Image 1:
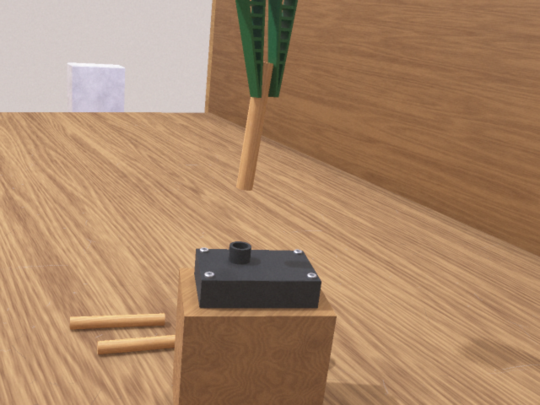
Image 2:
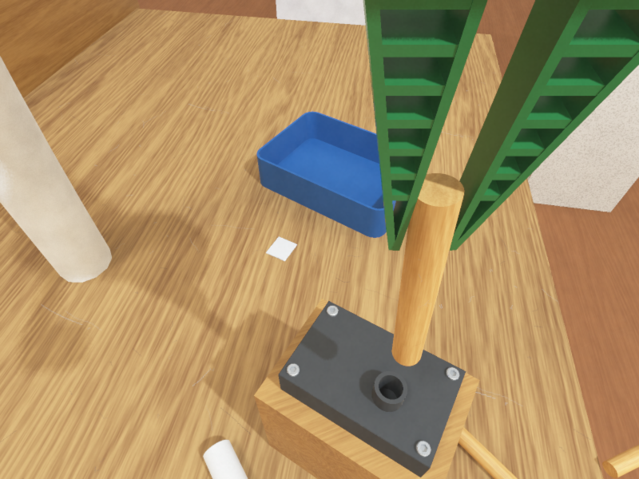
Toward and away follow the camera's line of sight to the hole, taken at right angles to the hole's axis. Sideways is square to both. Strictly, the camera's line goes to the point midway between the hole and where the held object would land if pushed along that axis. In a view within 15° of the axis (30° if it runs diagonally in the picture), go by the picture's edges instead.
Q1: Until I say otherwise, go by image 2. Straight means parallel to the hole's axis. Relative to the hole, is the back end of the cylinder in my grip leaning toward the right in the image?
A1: No

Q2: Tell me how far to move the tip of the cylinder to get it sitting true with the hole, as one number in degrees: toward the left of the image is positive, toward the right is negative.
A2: 5°

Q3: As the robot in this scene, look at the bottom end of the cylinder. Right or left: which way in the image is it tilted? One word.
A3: right

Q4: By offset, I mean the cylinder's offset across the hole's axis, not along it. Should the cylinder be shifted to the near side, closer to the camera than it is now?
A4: No

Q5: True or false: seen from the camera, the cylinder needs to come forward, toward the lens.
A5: False

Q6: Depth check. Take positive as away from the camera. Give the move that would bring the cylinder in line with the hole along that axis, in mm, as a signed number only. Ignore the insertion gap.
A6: +1.9

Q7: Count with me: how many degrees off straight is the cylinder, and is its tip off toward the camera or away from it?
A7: 3 degrees, away from the camera.

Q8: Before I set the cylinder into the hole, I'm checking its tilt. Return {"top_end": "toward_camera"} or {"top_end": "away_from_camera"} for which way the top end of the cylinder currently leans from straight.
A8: {"top_end": "toward_camera"}

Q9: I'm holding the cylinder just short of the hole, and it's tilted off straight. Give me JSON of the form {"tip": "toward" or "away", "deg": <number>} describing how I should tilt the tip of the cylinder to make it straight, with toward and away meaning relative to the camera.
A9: {"tip": "toward", "deg": 3}
